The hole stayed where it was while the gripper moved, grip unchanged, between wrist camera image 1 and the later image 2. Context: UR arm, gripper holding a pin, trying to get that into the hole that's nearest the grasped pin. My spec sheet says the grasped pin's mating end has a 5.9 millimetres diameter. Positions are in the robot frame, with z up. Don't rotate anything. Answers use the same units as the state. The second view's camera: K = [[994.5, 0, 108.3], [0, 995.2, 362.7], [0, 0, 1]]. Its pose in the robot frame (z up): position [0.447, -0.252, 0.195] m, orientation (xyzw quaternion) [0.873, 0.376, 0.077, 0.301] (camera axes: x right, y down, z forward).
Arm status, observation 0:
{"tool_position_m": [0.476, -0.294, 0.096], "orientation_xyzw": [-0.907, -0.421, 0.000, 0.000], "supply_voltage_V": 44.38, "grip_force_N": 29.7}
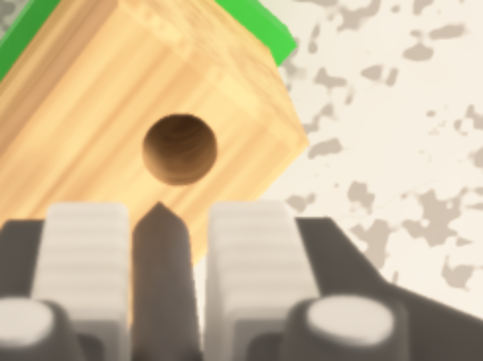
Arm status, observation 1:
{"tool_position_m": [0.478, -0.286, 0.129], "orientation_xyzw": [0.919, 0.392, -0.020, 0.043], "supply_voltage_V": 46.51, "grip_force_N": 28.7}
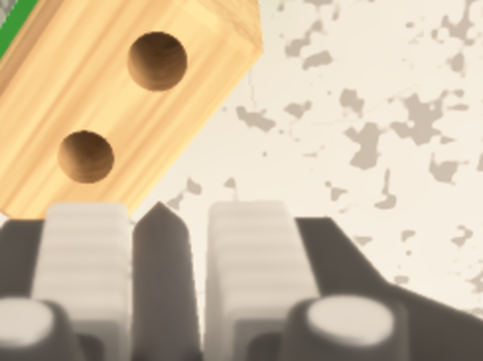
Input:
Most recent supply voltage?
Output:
46.51 V
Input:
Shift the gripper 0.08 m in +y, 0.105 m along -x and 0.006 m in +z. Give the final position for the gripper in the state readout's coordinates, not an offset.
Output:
[0.373, -0.206, 0.135]
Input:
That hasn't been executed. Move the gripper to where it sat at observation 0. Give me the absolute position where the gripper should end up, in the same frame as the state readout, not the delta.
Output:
[0.476, -0.294, 0.096]
